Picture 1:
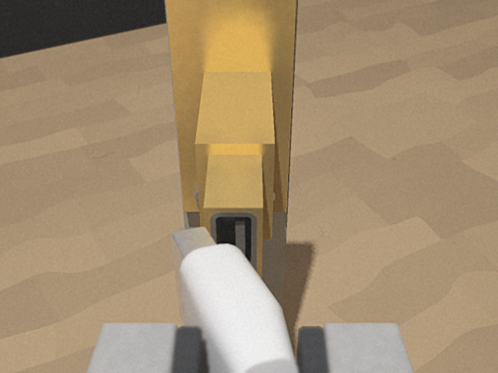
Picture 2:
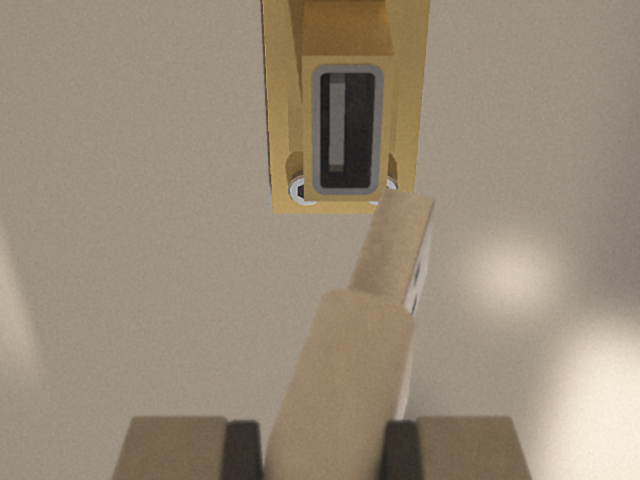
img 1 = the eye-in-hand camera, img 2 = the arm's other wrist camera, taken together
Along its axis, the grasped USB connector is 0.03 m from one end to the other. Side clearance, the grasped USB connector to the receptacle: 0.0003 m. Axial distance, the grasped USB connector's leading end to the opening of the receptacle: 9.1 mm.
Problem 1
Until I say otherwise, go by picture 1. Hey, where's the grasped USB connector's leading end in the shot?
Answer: (191, 270)

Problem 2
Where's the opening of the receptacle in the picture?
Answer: (234, 249)

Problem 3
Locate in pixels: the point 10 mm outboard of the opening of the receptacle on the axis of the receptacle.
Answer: (232, 301)

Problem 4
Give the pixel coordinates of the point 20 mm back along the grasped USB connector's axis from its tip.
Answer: (236, 358)

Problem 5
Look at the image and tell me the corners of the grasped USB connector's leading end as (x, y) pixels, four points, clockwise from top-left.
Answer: (170, 231), (205, 225), (211, 307), (178, 314)

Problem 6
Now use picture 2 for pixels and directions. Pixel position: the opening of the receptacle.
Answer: (346, 133)

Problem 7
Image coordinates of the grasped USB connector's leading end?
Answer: (406, 232)

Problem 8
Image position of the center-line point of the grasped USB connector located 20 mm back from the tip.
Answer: (340, 438)

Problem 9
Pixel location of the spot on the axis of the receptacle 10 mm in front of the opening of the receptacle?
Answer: (349, 192)

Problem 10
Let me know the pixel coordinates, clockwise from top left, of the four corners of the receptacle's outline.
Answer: (319, 72), (375, 72), (370, 188), (319, 188)

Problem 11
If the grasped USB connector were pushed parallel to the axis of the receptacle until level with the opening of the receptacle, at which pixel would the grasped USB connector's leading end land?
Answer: (398, 176)

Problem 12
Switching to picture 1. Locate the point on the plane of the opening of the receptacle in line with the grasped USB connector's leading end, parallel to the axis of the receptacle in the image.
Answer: (196, 224)

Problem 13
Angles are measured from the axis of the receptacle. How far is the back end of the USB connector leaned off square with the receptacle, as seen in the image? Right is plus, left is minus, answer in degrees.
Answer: 16.5°

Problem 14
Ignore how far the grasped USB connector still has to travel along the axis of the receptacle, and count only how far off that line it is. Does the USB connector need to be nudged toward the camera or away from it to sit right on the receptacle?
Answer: Away from it

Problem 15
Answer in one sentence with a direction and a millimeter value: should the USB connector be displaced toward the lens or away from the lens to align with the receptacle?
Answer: It should be displaced 4.4 mm away from the lens.

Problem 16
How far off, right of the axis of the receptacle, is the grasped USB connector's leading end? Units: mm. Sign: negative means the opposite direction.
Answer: -5.6

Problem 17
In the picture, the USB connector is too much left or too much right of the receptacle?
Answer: Too much left

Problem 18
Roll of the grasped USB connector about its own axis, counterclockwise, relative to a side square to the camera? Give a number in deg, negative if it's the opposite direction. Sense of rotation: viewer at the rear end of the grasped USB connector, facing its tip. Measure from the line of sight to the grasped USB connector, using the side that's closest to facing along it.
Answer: -19.1

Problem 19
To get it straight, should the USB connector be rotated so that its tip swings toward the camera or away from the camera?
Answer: Toward the camera

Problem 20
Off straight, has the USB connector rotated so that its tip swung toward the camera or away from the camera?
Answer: Away from the camera

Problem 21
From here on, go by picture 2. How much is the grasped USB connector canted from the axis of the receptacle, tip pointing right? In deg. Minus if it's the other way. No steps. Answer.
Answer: 20.1

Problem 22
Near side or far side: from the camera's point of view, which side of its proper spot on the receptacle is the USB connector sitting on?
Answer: Far side
